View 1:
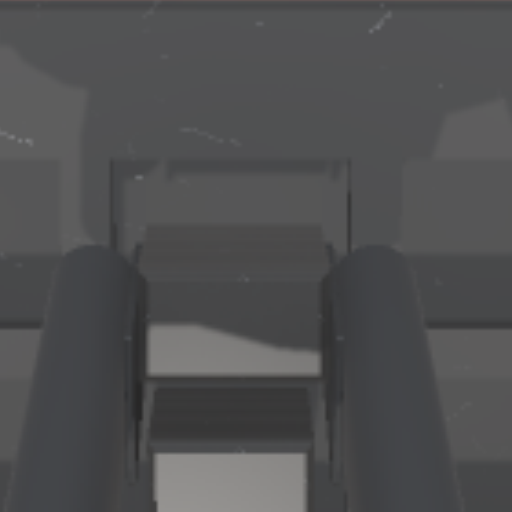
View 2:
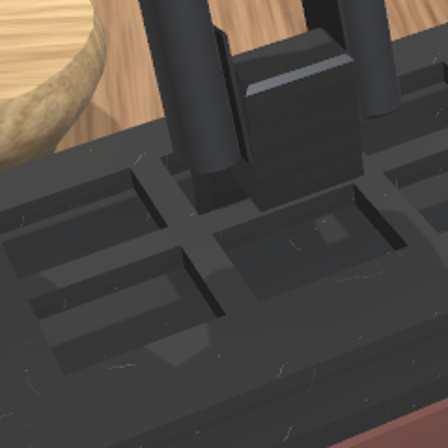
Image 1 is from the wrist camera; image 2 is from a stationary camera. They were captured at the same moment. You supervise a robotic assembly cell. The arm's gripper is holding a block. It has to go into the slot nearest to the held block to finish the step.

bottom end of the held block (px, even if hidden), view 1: (234, 274)
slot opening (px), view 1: (231, 245)
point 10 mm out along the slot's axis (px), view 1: (230, 266)
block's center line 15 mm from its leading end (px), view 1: (234, 313)
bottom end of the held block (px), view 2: (298, 180)
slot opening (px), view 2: (308, 239)
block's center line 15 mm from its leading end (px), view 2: (288, 89)
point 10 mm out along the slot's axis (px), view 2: (302, 182)
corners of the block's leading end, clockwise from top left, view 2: (241, 181), (330, 150), (355, 178), (264, 211)
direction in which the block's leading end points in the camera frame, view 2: [0.11, 0.85, 0.51]
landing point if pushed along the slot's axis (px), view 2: (304, 237)
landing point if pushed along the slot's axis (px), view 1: (234, 252)

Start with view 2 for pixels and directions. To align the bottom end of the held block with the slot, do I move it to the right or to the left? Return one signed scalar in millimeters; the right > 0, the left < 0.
1

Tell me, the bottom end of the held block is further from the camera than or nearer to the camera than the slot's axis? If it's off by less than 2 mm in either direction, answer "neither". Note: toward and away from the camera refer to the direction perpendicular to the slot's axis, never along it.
neither

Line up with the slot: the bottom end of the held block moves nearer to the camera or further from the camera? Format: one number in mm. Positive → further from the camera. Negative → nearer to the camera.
-1
